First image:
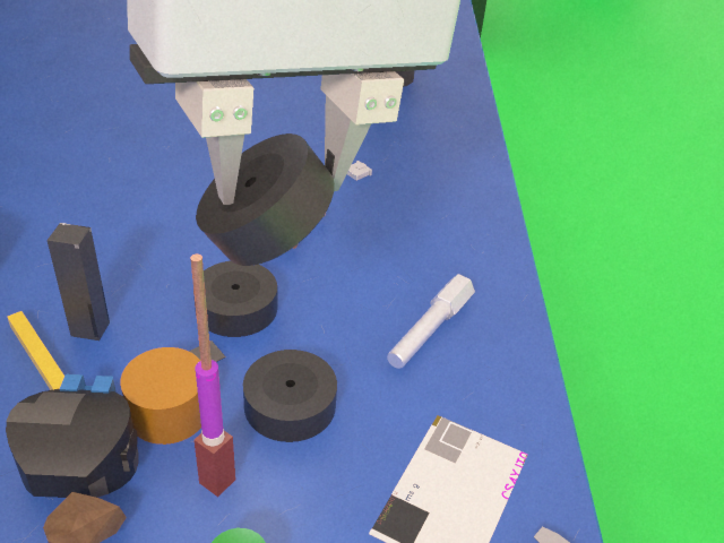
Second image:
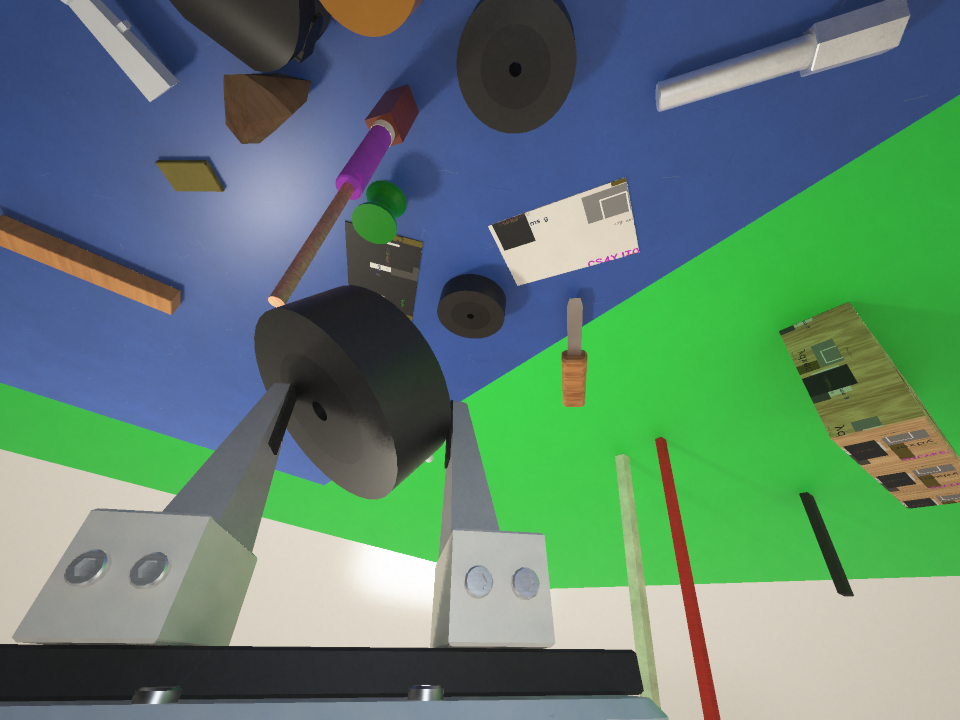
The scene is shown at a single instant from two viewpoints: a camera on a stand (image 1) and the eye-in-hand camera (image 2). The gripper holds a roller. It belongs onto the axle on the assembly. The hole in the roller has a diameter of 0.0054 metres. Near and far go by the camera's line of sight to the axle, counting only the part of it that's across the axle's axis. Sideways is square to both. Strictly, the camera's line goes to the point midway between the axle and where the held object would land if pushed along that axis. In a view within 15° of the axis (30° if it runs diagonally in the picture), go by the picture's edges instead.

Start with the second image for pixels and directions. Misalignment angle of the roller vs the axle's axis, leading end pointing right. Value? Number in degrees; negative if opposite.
35
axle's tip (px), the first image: (196, 257)
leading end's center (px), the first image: (279, 215)
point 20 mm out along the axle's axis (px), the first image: (192, 216)
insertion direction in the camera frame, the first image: [-0.07, 0.75, 0.65]
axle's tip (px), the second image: (276, 302)
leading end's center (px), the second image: (379, 376)
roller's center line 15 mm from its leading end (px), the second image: (333, 402)
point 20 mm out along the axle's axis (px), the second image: (241, 357)
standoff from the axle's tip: 14.5 mm
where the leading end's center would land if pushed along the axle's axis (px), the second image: (392, 336)
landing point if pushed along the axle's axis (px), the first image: (279, 244)
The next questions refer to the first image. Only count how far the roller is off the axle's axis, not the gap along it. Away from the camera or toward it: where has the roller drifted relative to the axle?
Away from it
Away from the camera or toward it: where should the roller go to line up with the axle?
Toward it
